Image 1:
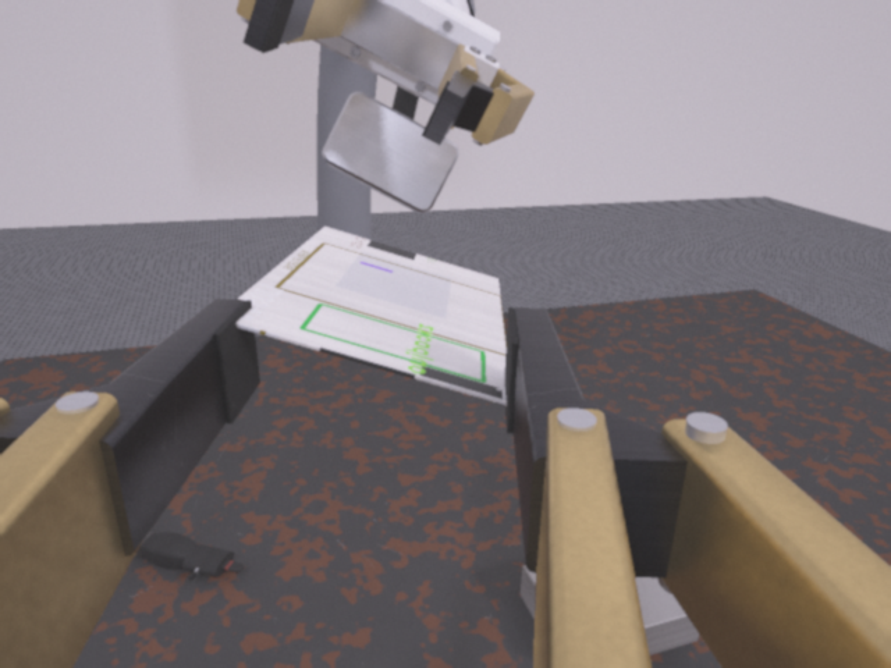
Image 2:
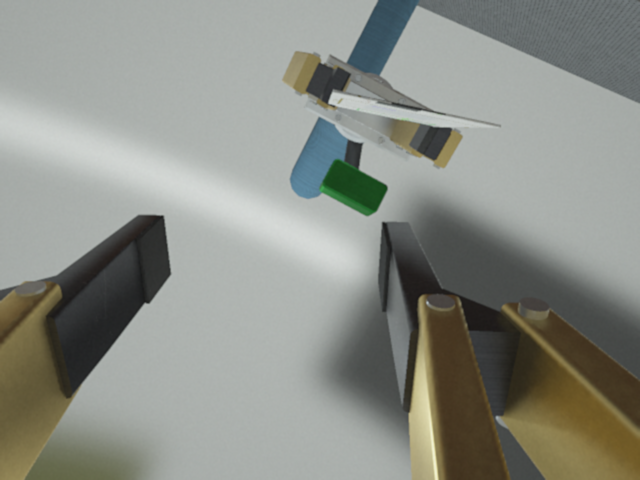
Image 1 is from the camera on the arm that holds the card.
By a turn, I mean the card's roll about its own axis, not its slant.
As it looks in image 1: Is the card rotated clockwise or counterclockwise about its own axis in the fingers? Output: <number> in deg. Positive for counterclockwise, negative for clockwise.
-16
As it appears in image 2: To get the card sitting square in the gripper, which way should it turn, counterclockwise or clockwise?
clockwise
